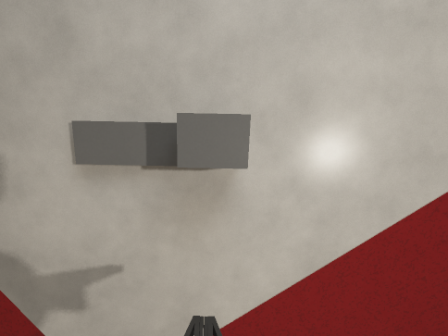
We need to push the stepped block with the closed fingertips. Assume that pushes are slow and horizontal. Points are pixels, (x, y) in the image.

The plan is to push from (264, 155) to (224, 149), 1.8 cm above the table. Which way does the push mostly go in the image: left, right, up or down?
left

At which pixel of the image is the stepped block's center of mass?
(189, 144)

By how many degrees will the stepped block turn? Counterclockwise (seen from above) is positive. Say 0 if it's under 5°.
0
